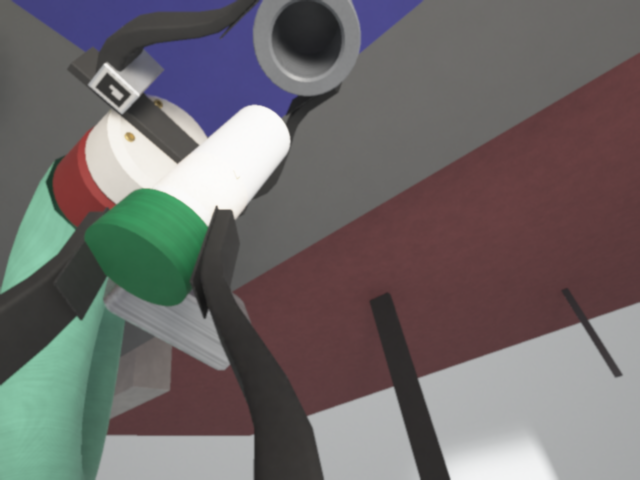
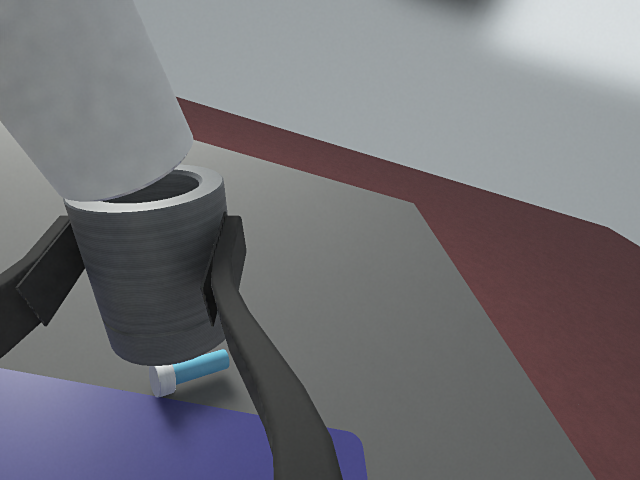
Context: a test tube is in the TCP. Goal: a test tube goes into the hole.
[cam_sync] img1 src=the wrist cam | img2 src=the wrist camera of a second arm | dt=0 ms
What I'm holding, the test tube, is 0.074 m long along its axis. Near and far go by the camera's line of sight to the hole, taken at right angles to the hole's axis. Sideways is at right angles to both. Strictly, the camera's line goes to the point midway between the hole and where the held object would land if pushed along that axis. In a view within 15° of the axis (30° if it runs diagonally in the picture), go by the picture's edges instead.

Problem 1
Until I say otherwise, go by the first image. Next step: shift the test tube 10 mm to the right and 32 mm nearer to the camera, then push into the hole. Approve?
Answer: Not yet. Swing the test tube's rear end 18° to the right and 5° nearer to the camera, pivoting on its tip. Then make that move, and push it straight in.
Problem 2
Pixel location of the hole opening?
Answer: (306, 42)
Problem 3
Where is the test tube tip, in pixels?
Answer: (262, 134)
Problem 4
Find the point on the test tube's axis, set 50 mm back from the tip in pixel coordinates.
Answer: (189, 211)
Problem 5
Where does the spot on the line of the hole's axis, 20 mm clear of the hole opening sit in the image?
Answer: (305, 59)
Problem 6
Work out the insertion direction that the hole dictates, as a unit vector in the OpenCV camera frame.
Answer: [0.01, -0.67, 0.74]
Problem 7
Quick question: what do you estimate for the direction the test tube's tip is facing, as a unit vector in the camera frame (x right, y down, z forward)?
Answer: [0.33, -0.64, 0.69]
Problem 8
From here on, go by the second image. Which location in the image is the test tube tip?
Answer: (129, 163)
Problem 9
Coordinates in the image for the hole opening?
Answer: (148, 184)
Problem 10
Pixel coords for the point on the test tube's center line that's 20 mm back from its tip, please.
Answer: (53, 35)
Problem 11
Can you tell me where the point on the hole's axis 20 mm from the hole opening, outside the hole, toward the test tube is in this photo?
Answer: (131, 103)
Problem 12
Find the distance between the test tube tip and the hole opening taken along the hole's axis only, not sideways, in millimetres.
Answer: 14 mm
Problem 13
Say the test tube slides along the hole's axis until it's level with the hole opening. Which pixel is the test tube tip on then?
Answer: (146, 237)
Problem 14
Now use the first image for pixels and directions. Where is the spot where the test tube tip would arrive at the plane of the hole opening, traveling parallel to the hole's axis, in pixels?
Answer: (266, 119)
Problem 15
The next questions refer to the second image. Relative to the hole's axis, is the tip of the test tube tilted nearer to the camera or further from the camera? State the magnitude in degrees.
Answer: further, 9°
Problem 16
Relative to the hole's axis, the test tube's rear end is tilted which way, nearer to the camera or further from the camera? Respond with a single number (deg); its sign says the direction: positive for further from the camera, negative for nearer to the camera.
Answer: -9
